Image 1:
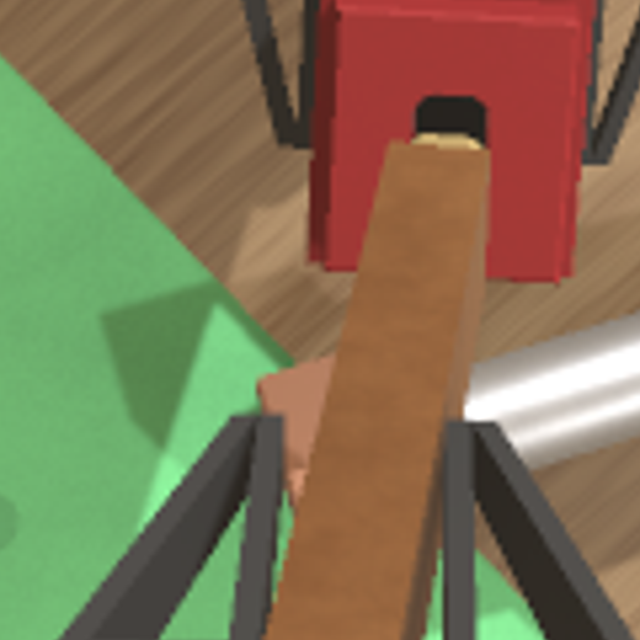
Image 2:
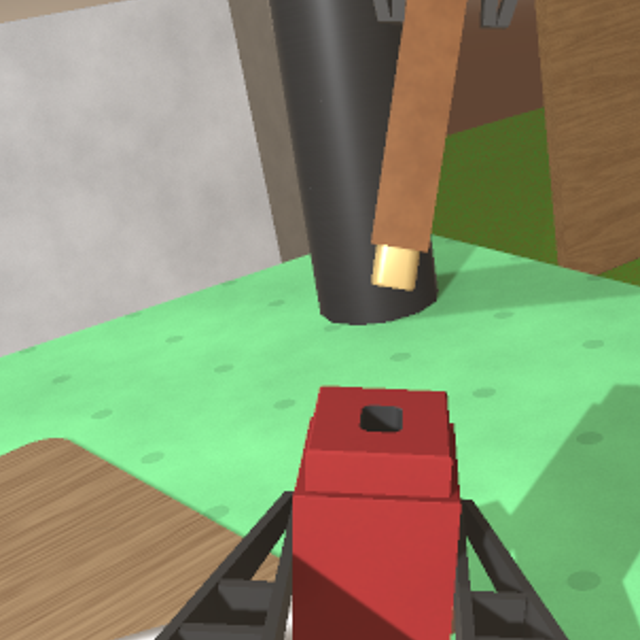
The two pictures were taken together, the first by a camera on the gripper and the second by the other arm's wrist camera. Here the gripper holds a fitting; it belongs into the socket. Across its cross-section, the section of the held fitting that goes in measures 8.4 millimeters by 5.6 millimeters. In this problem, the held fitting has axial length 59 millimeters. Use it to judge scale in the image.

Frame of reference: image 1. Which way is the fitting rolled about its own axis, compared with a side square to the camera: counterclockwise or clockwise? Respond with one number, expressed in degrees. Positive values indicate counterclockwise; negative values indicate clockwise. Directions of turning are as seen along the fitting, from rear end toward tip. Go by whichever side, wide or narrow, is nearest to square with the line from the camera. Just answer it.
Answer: 8
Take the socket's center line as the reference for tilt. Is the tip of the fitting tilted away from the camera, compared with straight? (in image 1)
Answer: No
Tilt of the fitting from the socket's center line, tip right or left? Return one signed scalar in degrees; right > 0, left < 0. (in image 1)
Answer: 7
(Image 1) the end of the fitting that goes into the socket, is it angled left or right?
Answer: right
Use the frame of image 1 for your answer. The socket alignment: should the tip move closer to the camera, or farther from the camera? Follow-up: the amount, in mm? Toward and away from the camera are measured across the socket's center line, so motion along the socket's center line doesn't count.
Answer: Farther, 3.7 mm
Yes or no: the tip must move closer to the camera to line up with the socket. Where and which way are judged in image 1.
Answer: No
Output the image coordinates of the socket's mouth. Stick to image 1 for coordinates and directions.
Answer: (449, 148)
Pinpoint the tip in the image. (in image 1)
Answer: (445, 182)
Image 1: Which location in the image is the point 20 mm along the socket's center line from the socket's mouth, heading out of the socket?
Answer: (452, 227)
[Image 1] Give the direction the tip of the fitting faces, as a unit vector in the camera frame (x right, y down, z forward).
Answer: [0.11, -0.50, 0.86]
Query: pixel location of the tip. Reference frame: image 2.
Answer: (392, 286)
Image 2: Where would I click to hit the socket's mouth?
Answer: (381, 418)
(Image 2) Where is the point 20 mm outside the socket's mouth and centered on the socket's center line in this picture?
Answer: (387, 283)
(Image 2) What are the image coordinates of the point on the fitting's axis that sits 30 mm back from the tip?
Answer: (427, 50)
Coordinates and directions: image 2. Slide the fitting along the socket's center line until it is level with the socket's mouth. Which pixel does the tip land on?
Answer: (386, 430)
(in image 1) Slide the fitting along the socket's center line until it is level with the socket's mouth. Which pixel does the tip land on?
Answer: (443, 104)
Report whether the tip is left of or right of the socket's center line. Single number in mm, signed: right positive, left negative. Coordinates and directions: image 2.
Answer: 0.7
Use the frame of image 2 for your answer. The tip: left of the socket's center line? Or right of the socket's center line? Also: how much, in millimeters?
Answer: Right, 0.7 mm
